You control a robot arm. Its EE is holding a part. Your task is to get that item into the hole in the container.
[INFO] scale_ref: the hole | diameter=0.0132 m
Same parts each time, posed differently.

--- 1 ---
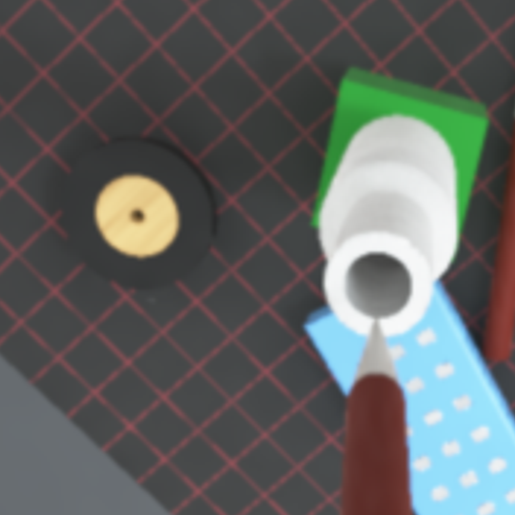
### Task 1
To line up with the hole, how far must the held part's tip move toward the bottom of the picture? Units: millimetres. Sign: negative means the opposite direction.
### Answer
-4.3

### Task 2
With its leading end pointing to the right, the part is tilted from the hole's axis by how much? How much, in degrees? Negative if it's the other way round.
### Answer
-2.6

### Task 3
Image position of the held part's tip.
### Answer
(376, 323)

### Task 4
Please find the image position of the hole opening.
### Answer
(378, 285)

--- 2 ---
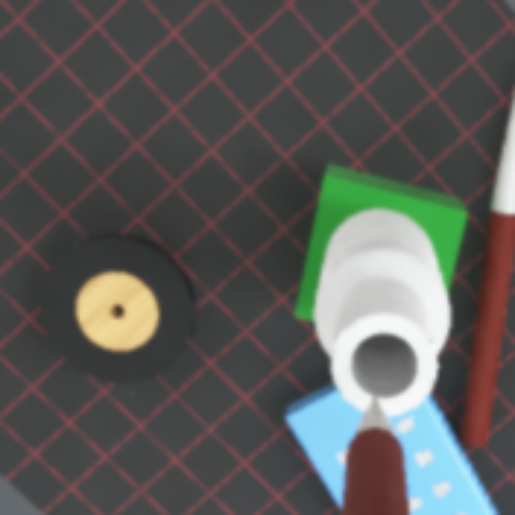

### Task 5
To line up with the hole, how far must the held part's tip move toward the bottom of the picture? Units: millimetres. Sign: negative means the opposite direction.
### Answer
-4.5

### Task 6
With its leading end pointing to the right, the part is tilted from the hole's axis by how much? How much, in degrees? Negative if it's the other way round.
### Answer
-0.2

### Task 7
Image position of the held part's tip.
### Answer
(374, 401)

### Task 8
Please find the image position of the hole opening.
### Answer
(384, 365)

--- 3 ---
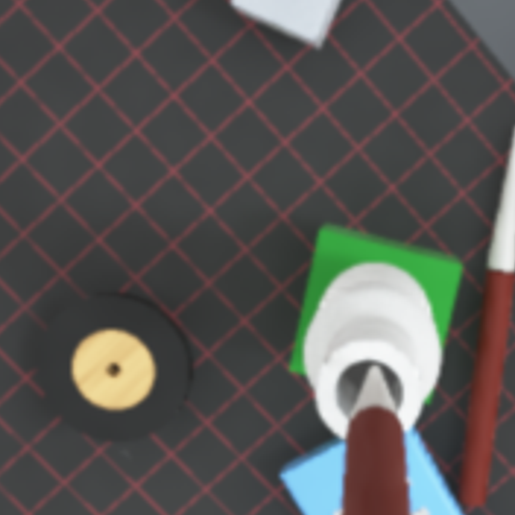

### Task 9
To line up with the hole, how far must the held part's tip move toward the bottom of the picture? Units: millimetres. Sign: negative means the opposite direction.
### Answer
5.2

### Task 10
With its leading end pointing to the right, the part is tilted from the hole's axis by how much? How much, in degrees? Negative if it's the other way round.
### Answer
-0.5

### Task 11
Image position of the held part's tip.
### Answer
(374, 370)

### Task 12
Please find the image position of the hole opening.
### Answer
(369, 393)

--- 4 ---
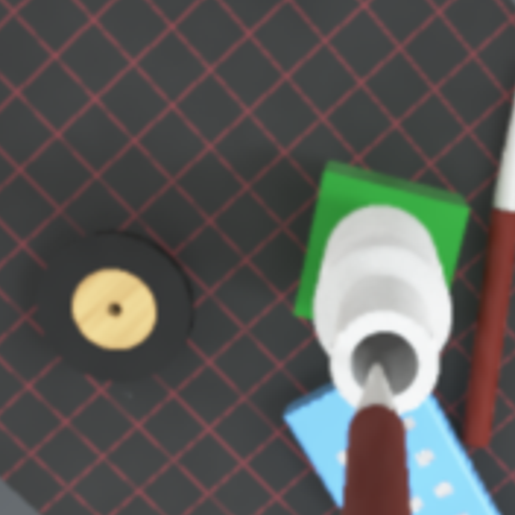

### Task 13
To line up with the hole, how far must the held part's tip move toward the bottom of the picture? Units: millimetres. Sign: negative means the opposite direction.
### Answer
0.5

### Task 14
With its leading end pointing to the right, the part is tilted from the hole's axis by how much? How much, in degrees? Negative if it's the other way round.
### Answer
0.1

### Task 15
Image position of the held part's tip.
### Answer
(376, 368)

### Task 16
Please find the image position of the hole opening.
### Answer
(384, 364)
